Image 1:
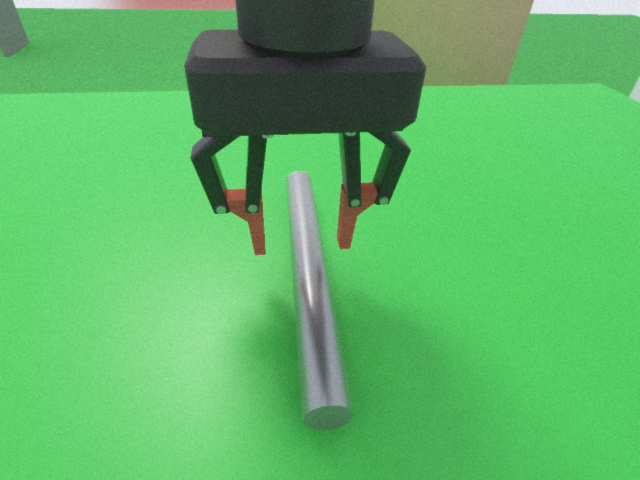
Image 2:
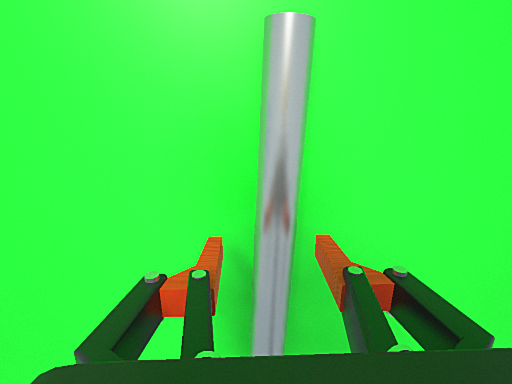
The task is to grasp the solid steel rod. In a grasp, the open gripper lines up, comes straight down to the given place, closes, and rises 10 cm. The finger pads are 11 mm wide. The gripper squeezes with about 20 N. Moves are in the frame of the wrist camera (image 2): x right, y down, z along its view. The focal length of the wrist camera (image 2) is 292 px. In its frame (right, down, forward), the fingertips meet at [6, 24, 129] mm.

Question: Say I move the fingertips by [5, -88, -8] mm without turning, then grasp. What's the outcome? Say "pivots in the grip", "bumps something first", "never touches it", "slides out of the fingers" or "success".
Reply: pivots in the grip

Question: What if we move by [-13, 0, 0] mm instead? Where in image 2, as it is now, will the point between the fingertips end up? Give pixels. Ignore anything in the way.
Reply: [240, 246]

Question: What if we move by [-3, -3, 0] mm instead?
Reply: [261, 239]

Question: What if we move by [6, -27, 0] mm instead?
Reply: [283, 184]
